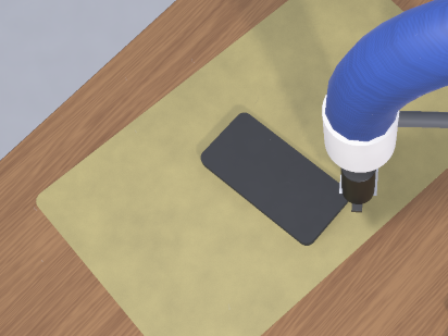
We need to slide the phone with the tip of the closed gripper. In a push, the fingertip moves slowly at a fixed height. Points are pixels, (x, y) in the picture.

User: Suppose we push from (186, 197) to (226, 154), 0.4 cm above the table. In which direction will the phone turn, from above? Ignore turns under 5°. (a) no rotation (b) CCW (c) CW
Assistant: c
